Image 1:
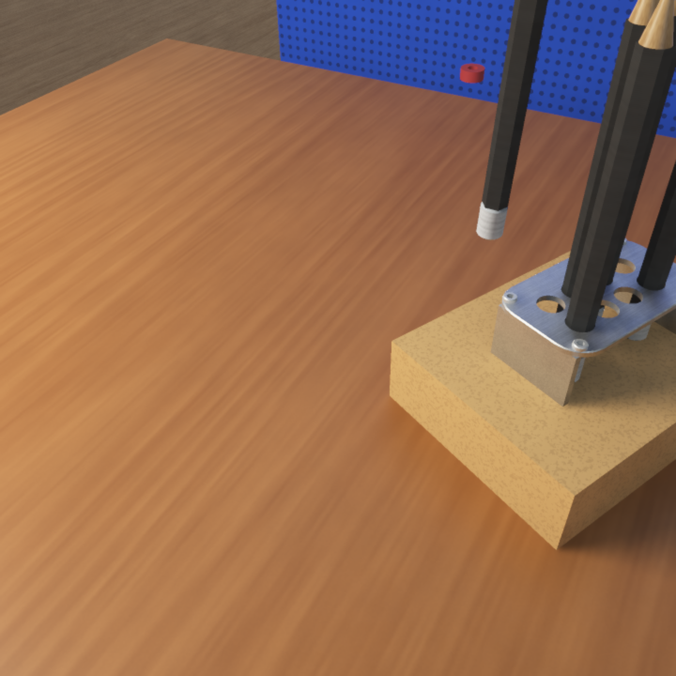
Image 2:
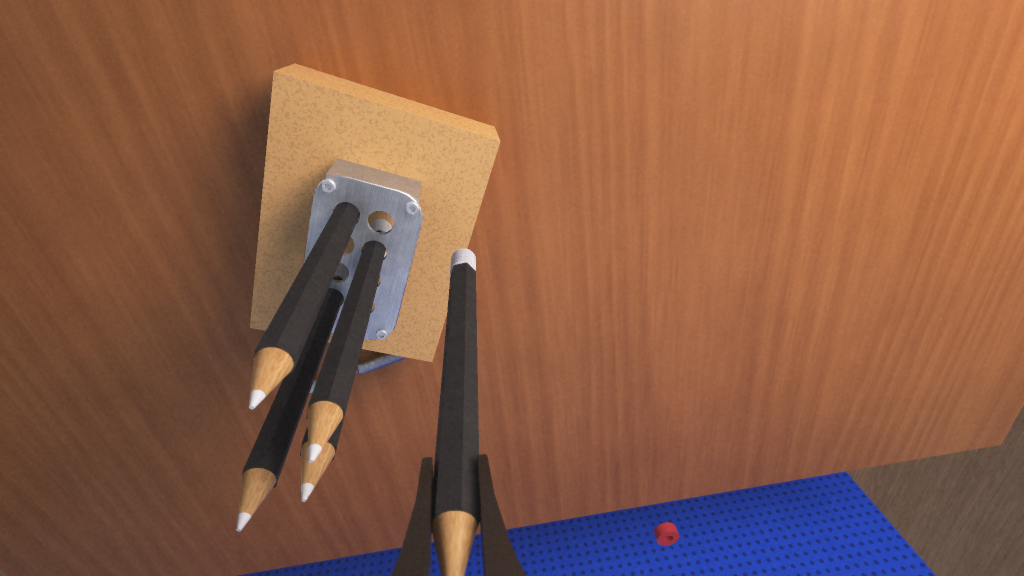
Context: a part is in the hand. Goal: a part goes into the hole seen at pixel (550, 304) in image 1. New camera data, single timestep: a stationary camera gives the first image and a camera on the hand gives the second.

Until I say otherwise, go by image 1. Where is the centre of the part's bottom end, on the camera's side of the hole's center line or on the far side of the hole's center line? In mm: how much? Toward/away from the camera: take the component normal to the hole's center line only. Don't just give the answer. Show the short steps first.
Image 1: leading end at (489, 233), hole at (550, 304)
Image 2: leading end at (463, 258), hole at (380, 223)
Let g be the gap along the axis, d the offset away from image 1's camera, and s the offset to the right in image 1
s ≈ -27.7 mm
In image 1 it looks 22.5 mm out along the axis: 0.8 g + 0.6 d + 0.04 s = 22.5
In image 2 it looks 36.2 mm across the axis (right is positive): 0.68 d - 0.74 s = 36.2
Solving: g = 12.2 mm, d = 23.1 mm
=> far side, 23.1 mm
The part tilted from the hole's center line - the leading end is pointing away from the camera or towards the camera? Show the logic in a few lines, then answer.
If it were straight, the part would be seen about 58° from end-on
It's seen about 55° from end-on
Its tail end leans 58 - 55 = 3° towards the camera, so its leading end points away from the camera
=> away
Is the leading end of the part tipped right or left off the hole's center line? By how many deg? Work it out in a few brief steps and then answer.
Leading end at (489, 233)
50 mm back along its center line: (510, 116)
If it were straight, that would be at (506, 113)
The difference has a component of 4.3 px right
At about 2.9 px/mm, that's 4.3 / 2.9 = 1.5 mm
Its tail end leans asin(1.5 / 50) = 2° that way, so its leading end points left
=> left, 2 degrees
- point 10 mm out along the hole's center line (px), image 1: (555, 282)
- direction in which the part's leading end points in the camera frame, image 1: [0.00, 0.72, 0.69]
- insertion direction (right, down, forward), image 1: [0.02, 0.75, 0.66]
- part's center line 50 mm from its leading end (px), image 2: (461, 321)
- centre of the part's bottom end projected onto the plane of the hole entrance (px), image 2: (462, 247)
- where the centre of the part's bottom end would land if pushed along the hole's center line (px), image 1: (485, 258)
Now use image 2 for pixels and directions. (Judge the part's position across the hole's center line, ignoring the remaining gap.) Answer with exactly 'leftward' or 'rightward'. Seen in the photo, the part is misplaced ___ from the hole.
rightward
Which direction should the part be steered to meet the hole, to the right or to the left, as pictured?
It should be steered to the left.
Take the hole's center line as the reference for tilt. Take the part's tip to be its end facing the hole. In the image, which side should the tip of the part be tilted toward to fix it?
Left
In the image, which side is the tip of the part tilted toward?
Right
